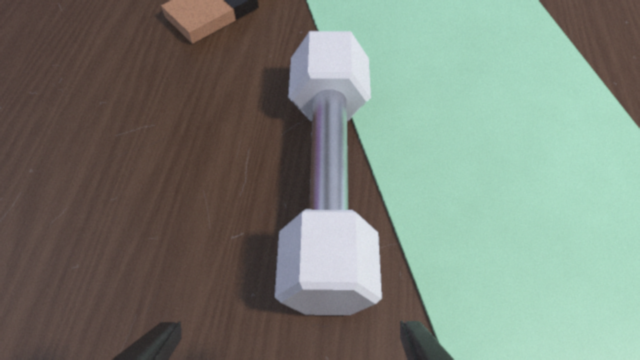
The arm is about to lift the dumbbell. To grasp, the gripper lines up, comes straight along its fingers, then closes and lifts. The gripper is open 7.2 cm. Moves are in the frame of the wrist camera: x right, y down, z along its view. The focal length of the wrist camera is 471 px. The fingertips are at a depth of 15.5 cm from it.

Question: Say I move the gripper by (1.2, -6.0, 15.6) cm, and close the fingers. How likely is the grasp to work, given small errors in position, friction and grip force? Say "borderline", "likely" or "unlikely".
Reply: likely

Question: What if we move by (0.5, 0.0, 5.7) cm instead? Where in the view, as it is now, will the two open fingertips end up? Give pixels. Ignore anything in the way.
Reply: (230, 289) and (390, 289)

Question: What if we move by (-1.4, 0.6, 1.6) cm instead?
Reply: (155, 331) and (352, 331)

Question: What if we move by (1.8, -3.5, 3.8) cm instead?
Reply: (252, 215) and (427, 214)

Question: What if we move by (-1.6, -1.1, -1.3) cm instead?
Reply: (116, 306) and (353, 305)

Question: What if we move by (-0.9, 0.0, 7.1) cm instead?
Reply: (206, 283) and (356, 282)

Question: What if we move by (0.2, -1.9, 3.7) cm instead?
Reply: (213, 255) and (390, 254)

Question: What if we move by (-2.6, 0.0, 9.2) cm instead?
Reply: (184, 274) and (320, 273)
